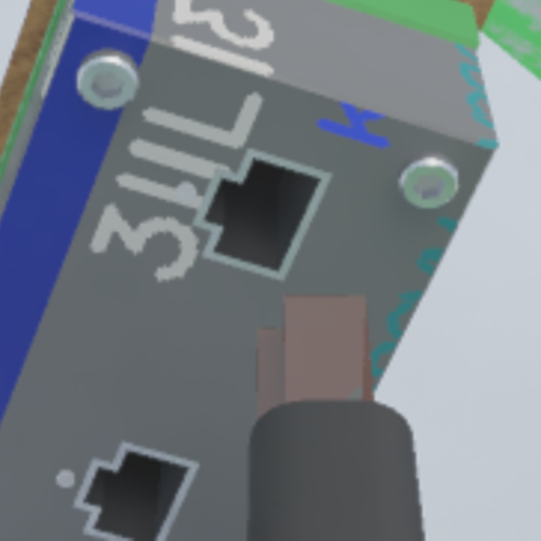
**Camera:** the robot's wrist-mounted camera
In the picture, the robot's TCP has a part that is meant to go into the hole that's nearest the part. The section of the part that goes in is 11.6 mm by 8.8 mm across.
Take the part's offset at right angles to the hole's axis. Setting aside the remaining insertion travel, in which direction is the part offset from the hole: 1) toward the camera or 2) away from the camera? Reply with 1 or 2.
1
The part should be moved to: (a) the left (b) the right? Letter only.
a
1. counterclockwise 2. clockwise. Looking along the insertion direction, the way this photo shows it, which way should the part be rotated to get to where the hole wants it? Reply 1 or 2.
2
